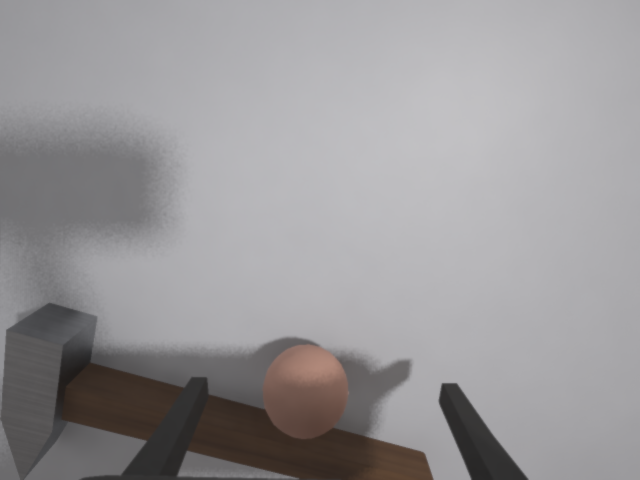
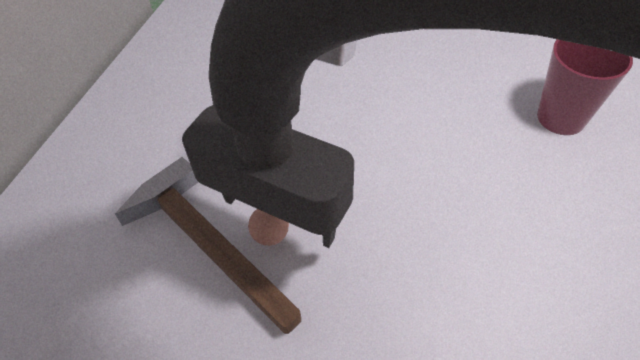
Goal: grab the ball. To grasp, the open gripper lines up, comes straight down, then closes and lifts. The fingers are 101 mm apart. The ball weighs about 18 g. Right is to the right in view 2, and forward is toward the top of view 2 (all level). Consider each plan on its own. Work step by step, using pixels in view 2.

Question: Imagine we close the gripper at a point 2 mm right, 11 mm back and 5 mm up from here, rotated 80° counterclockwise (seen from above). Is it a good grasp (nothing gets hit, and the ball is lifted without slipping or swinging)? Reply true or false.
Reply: Open fingertips: (242, 267) and (313, 192)
Their height above the table: 30 mm
Way in: clear.
The fingers overlap it by 5 mm from their tips.
They meet a corner or a slope.
That's too steep for friction to hold.
Answer: false

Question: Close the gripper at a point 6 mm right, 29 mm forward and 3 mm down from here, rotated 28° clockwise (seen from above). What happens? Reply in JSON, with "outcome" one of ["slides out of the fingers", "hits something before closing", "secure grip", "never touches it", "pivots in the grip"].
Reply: Open fingertips: (260, 165) and (315, 233)
Their height above the table: 22 mm
Way in: clear.
Between the pads: nothing. They close 6 mm to the side of it.
Answer: {"outcome": "never touches it"}
